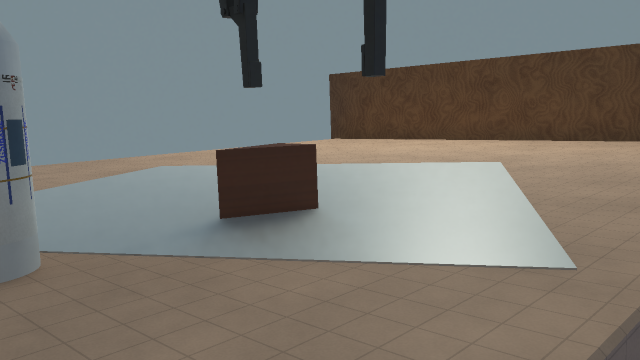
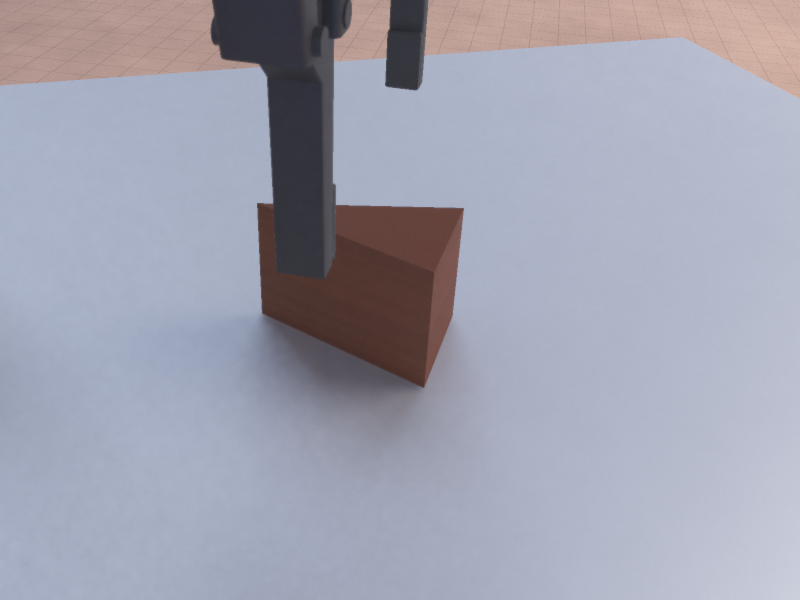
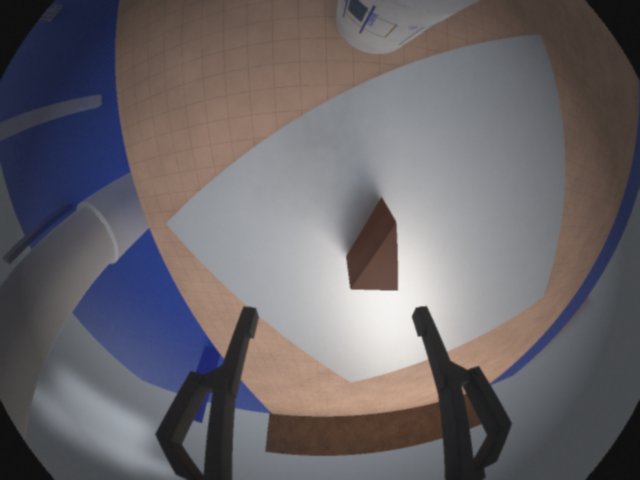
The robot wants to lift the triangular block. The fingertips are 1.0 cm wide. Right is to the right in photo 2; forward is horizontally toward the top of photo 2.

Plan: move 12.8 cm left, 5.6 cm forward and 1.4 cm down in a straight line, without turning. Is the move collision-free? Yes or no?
Yes
